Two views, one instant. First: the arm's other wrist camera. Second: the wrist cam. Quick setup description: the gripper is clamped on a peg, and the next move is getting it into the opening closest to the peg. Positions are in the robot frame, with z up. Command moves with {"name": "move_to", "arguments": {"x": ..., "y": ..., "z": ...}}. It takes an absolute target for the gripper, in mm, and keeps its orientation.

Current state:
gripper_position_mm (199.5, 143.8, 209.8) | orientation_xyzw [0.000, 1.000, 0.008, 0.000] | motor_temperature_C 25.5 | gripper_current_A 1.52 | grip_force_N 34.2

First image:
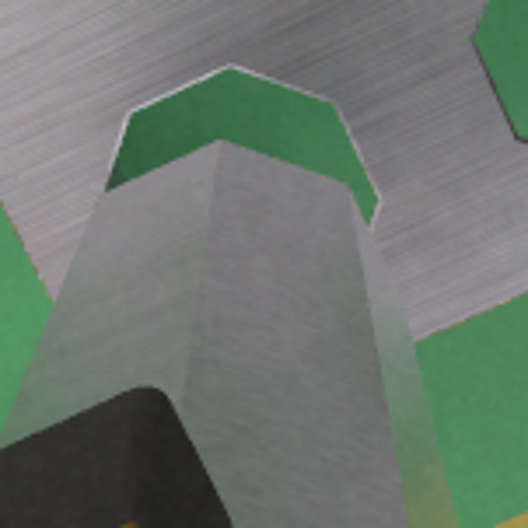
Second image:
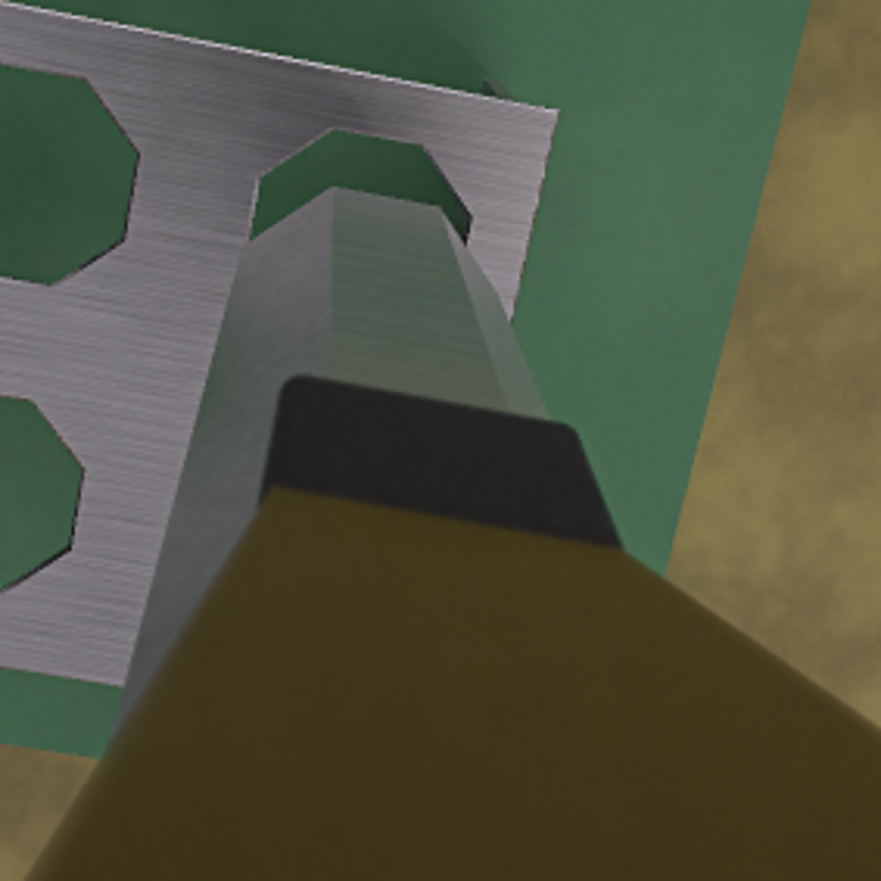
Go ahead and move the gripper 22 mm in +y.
{"name": "move_to", "arguments": {"x": 199.5, "y": 165.8, "z": 209.8}}
